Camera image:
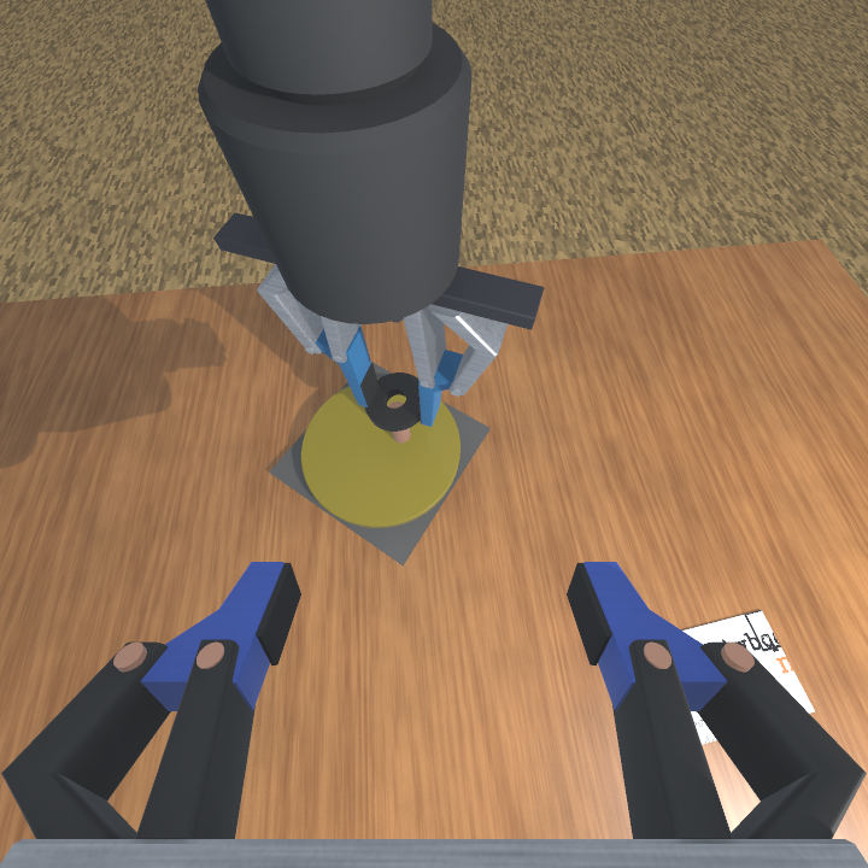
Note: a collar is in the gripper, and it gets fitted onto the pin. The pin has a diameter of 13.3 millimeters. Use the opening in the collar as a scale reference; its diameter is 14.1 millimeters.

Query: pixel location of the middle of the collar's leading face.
[397, 404]

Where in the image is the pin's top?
[396, 410]

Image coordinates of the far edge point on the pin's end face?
[394, 401]

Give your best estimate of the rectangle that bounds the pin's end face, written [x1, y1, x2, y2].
[386, 401, 406, 419]

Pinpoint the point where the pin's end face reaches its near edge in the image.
[398, 419]

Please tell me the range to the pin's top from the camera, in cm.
23.5 cm

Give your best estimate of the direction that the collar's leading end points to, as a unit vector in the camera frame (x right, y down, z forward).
[0.13, 0.45, 0.88]

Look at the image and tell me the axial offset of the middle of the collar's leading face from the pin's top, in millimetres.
4 mm

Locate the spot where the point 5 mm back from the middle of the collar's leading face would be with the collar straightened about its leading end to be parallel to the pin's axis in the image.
[396, 400]

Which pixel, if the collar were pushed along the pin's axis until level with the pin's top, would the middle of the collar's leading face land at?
[398, 407]

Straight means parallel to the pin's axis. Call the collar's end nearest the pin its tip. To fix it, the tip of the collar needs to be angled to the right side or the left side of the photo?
It needs to be angled to the left side.

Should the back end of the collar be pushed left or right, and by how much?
Right, 7°

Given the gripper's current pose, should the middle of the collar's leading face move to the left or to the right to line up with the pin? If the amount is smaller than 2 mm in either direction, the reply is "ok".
ok

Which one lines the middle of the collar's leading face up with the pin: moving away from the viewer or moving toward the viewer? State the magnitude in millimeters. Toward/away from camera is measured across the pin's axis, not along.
toward, 2 mm

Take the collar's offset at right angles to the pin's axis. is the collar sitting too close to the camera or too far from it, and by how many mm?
too far from the camera, 2 mm

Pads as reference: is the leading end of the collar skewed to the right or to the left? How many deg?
Hard to tell from this view: probably between 11 degrees left and 17 degrees right. I'd look again from closer, or from another side.

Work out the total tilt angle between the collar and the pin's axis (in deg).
8 degrees
